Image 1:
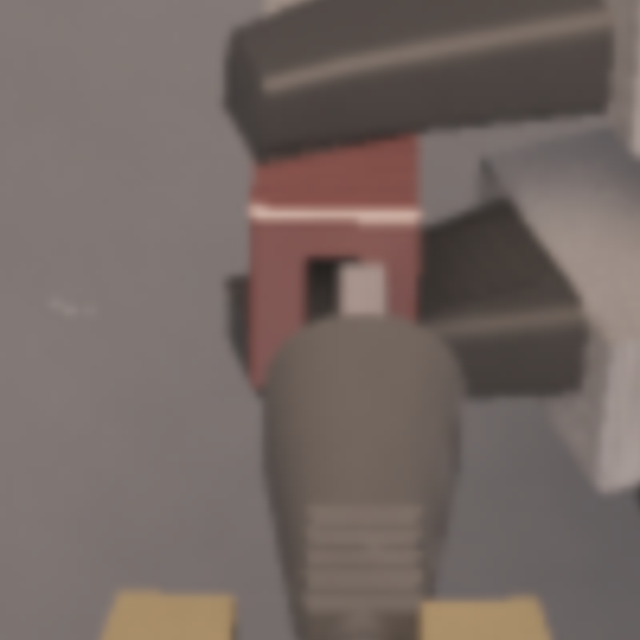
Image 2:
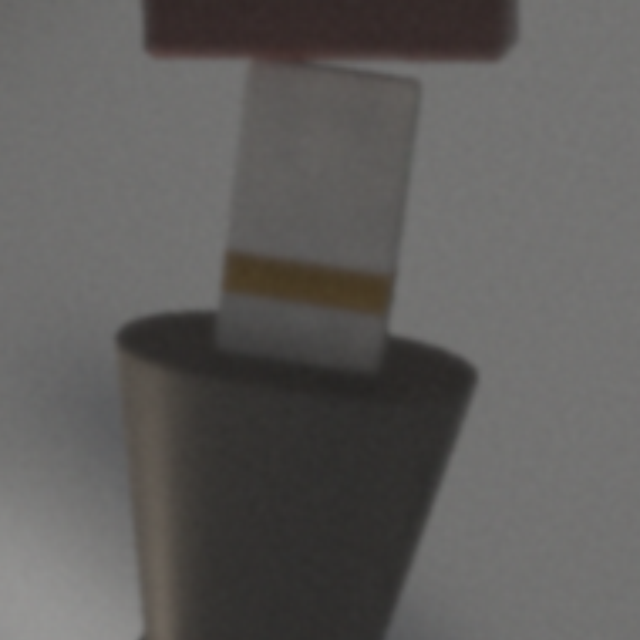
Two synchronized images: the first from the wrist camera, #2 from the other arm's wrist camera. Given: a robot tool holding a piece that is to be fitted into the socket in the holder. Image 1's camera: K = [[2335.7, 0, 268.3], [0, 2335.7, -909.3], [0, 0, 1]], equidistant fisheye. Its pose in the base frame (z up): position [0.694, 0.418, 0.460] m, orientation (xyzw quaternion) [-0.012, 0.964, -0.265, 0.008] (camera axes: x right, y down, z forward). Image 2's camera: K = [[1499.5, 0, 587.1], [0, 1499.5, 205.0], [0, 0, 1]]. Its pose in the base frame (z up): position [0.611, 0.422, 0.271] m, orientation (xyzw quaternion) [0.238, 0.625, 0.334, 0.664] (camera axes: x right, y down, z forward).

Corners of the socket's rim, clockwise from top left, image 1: (304, 255), (363, 256), (360, 354), (302, 353)
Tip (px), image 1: (362, 311)
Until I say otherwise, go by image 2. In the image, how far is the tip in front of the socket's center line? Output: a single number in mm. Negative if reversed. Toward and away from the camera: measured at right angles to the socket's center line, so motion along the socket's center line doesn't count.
2
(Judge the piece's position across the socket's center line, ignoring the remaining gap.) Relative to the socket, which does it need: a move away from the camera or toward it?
away
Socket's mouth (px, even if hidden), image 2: (345, 53)
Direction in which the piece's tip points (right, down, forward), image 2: [0.15, -0.97, -0.16]
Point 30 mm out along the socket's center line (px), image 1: (324, 598)
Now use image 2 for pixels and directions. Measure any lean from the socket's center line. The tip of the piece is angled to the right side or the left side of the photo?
It is angled to the right side.
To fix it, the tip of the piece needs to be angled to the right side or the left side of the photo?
It needs to be angled to the left side.
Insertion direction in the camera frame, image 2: [0.01, -0.99, -0.16]
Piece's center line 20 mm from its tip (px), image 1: (361, 468)
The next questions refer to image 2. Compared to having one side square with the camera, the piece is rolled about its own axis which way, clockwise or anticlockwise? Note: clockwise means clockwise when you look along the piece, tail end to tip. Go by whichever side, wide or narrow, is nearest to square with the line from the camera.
Anticlockwise
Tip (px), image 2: (337, 69)
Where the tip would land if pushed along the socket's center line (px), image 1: (362, 306)
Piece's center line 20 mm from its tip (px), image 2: (289, 437)
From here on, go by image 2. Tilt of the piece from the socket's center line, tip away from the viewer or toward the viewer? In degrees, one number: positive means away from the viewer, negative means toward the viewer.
-1
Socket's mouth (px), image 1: (332, 306)
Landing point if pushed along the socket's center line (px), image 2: (337, 56)
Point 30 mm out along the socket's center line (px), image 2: (352, 588)
